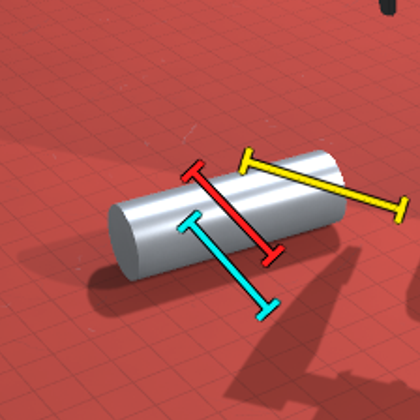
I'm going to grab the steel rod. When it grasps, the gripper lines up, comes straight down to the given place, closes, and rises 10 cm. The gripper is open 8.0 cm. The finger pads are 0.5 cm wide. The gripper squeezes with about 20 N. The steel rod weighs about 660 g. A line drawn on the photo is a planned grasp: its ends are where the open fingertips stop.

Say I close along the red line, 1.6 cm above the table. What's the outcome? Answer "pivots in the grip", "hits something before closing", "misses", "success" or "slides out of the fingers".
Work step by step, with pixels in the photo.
Open fingertips: [192, 171] and [273, 255]
Way in: clear.
The fingers overlap it by 1.7 cm from their tips.
Width at the pads: 3.2 cm
Once gripped, the pads press on it about 5° from head-on.
Weight: about 660 g
Center of mass: [228, 213], 0.2 cm horizontally from the middle of where it's gripped
The pads can hold that.
Answer: success
